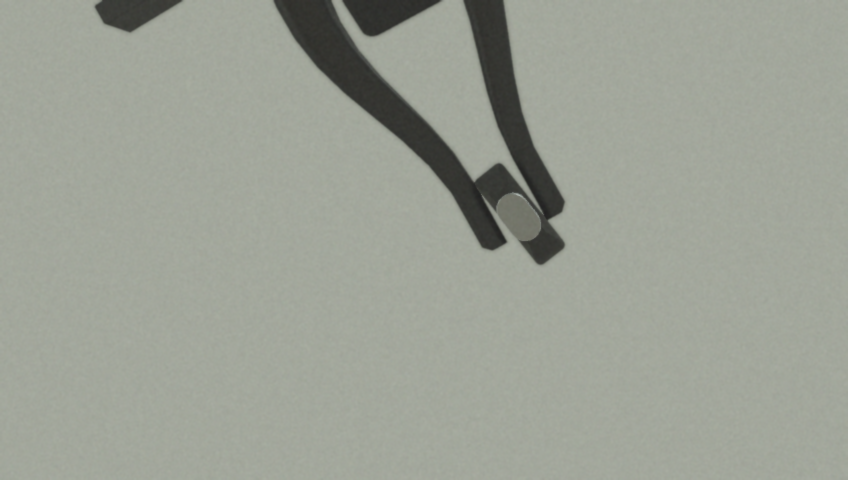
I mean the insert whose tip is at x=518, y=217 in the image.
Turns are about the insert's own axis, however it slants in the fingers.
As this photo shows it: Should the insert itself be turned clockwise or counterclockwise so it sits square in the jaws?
clockwise
